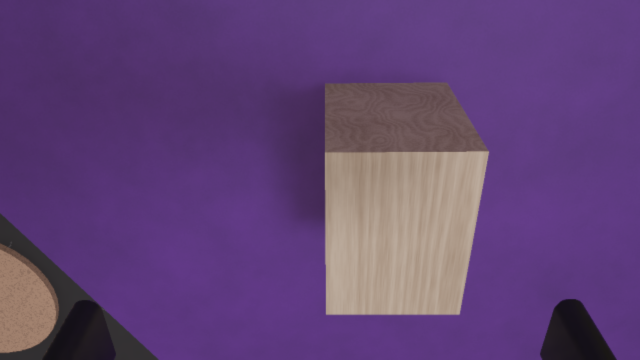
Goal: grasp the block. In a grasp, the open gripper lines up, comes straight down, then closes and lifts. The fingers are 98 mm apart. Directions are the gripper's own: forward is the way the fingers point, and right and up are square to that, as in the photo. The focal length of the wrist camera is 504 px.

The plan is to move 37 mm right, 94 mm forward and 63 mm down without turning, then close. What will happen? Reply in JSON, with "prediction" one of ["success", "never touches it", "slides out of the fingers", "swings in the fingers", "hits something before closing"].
{"prediction": "success"}

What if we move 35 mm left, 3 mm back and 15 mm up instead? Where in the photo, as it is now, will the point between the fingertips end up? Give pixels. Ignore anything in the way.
(157, 288)

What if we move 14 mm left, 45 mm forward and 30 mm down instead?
(283, 289)
